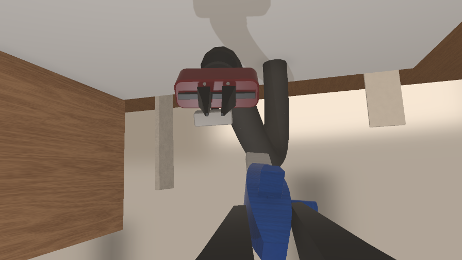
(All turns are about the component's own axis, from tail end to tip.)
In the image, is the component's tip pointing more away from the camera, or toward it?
Away
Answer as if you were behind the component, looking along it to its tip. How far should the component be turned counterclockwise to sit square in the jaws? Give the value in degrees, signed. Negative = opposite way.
7
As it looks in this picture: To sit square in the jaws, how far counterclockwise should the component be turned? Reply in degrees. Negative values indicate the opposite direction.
7
